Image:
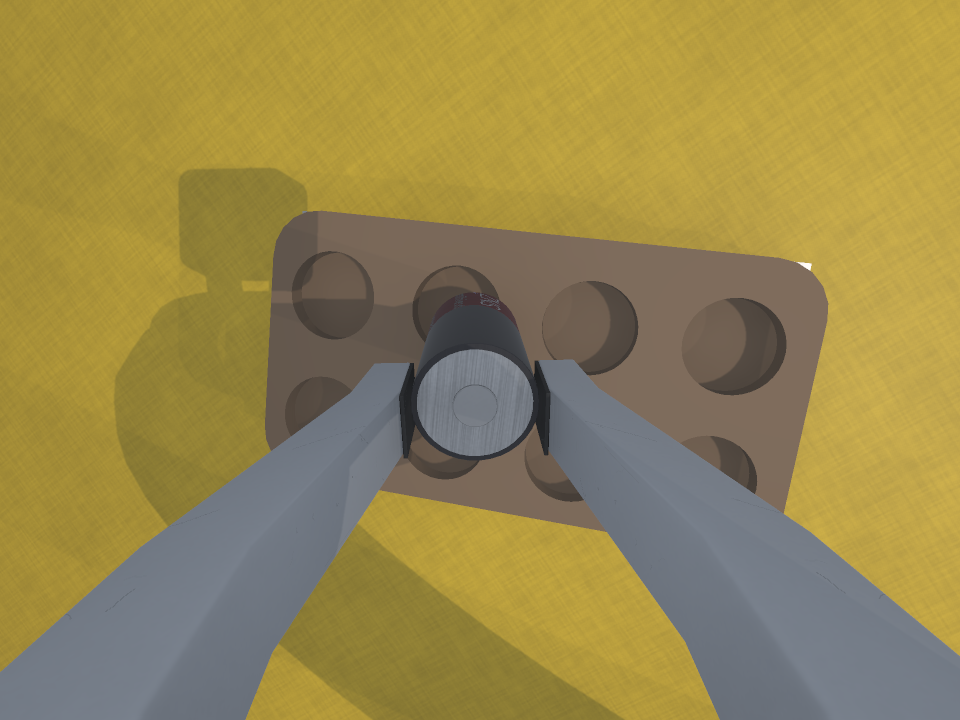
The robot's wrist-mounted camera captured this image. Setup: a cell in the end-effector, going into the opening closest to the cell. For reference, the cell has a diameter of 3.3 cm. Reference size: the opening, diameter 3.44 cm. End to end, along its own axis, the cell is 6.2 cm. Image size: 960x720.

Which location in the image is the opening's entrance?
[456, 311]
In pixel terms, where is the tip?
[473, 336]
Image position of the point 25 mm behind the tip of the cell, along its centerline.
[474, 358]
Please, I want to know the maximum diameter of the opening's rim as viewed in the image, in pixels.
91
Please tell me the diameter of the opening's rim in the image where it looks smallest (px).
88
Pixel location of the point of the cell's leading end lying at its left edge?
[429, 337]
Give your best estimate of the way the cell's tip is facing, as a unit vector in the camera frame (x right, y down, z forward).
[-0.02, -0.33, 0.94]
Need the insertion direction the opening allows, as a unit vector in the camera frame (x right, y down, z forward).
[0.16, -0.14, 0.98]
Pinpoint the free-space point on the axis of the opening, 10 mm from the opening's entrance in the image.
[450, 312]
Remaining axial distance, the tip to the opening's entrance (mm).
Hard to tell from nearly end-on: about 0 to 13 mm. A look from the side would settle it.
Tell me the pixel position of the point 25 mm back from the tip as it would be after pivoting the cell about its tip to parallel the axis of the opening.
[460, 343]
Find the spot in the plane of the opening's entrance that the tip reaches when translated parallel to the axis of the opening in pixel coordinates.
[475, 335]
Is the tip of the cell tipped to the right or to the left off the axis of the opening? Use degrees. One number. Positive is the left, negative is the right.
+10
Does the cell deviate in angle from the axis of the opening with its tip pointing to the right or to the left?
Left
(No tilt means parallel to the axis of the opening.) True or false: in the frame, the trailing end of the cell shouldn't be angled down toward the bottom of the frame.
True
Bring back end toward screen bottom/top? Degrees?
Toward screen top, 11°
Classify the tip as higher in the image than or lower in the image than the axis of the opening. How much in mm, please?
8.7 mm lower
